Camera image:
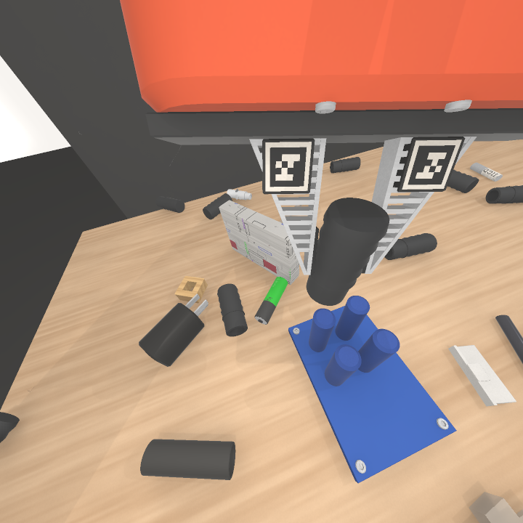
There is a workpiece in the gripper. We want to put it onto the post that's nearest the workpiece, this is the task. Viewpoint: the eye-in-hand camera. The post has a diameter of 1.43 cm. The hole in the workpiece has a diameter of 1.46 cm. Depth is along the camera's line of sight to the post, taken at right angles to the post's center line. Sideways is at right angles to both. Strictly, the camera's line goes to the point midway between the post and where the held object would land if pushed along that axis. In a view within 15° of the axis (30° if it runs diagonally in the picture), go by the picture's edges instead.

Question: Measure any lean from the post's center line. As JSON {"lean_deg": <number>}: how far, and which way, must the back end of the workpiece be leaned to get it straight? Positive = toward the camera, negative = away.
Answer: {"lean_deg": 3}
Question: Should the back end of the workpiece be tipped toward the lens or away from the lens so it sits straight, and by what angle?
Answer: Toward the lens, 3°
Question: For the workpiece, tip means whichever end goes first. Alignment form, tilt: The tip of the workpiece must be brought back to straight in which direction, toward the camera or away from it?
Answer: The tip must be brought back 3° away from the camera.
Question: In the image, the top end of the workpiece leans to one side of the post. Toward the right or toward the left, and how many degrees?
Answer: Toward the right, 6°
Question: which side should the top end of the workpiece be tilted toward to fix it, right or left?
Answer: left
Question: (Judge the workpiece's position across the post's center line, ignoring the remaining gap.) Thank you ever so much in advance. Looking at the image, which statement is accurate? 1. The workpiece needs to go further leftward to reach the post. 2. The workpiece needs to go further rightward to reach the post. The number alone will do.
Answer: 2
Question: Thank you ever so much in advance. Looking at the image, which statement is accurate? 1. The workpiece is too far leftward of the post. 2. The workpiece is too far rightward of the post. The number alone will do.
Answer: 1
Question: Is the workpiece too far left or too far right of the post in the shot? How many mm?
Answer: Left, 3.5 mm
